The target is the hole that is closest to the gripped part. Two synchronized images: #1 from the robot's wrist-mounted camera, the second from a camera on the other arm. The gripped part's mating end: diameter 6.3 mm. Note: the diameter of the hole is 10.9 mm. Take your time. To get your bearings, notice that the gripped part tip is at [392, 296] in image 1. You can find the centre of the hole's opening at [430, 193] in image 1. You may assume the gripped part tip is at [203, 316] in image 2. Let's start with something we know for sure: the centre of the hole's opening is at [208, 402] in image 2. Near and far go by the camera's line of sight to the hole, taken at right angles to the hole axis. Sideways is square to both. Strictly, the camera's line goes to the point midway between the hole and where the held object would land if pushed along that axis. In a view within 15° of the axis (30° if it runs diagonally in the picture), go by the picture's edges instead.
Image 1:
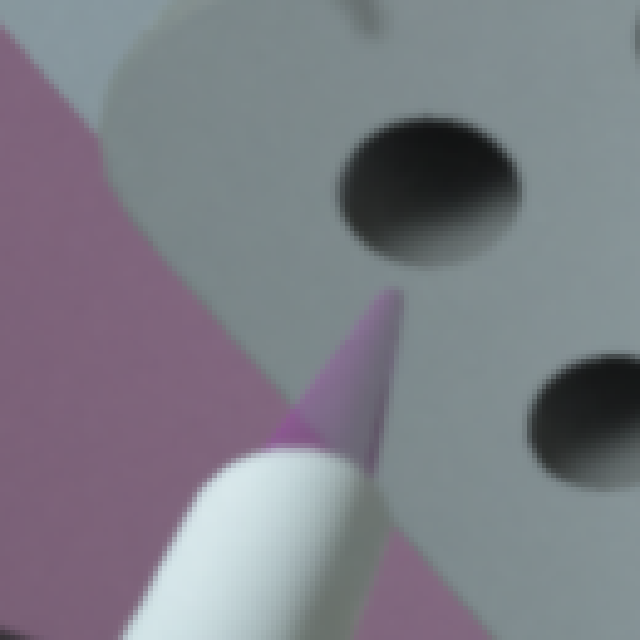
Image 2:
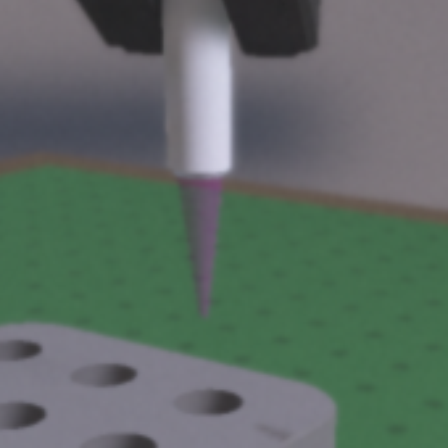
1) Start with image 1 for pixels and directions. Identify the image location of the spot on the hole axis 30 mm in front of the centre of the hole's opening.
[304, 473]

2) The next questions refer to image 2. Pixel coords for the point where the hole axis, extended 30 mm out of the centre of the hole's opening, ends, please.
[203, 203]

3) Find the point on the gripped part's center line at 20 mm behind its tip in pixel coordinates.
[199, 177]

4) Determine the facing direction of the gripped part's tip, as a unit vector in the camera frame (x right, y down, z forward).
[-0.01, 0.89, 0.45]

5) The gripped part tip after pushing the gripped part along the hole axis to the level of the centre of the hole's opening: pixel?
[205, 403]

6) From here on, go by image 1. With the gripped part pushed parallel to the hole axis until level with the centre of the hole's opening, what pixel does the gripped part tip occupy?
[441, 186]
